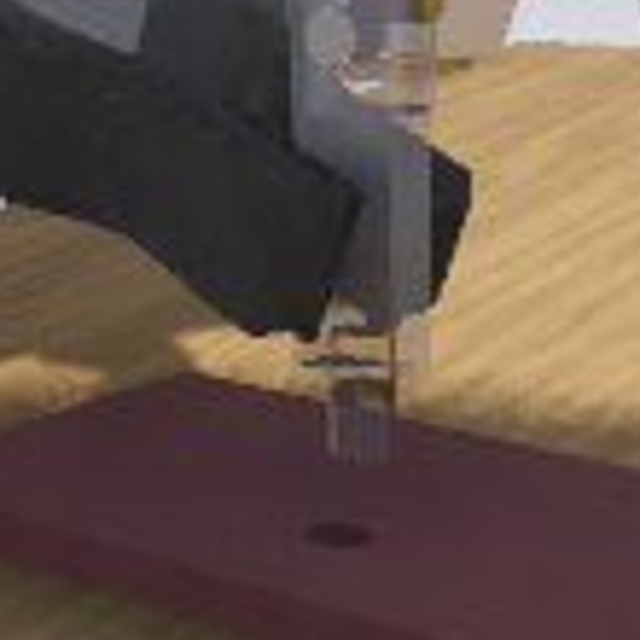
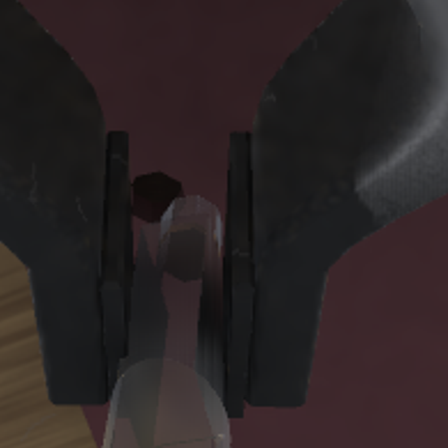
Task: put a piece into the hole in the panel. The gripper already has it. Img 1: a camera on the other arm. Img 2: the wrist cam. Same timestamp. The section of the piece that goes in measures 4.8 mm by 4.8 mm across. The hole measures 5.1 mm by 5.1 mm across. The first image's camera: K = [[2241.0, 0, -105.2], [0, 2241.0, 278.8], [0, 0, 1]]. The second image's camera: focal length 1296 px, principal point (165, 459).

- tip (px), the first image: (362, 453)
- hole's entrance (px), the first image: (340, 535)
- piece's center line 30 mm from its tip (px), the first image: (361, 72)
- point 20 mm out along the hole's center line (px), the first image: (351, 284)
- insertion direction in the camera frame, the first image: [0.00, 0.98, 0.22]
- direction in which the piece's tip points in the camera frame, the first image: [0.04, 0.98, 0.21]
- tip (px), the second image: (192, 220)
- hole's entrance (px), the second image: (155, 198)
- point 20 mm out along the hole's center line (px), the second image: (144, 336)
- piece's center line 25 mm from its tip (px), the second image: (172, 404)
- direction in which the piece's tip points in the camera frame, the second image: [0.07, -0.66, 0.75]
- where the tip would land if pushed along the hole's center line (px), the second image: (194, 184)
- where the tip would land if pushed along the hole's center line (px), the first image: (359, 522)
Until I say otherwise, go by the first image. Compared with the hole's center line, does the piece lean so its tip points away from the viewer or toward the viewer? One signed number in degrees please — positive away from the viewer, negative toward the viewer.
0
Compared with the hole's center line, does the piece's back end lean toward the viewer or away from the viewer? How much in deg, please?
0 deg
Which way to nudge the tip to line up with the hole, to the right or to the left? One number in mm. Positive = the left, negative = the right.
1
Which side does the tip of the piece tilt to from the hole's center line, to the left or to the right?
right
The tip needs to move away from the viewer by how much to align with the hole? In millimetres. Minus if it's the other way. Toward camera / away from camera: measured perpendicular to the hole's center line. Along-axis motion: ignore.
-3
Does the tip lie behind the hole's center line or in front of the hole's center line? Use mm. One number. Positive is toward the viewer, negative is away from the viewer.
-3
